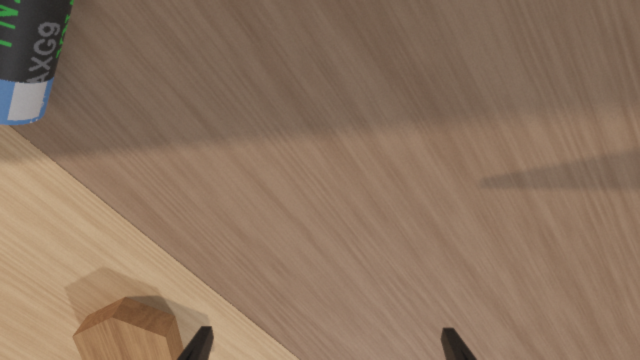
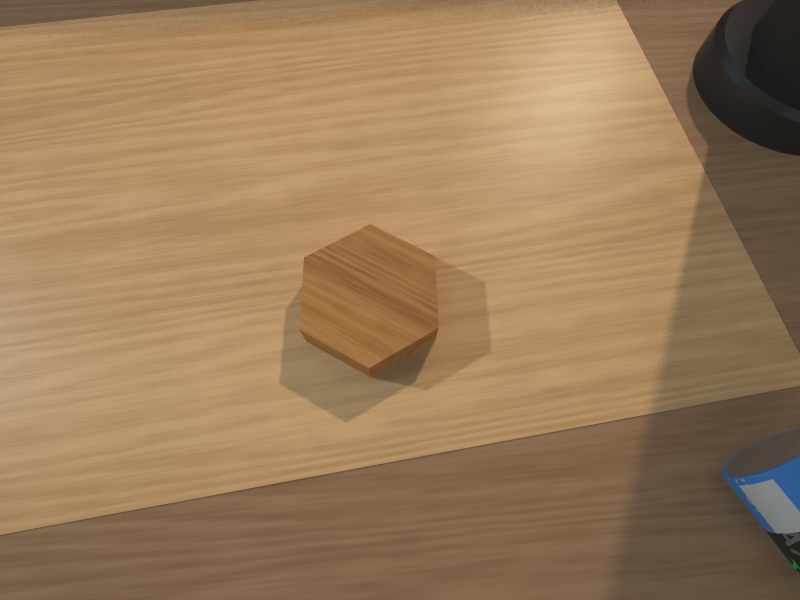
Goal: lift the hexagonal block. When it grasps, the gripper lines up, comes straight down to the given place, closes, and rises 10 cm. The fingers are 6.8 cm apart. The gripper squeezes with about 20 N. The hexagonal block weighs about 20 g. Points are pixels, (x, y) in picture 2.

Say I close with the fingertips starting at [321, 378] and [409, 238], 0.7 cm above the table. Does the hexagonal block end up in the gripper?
Yes.
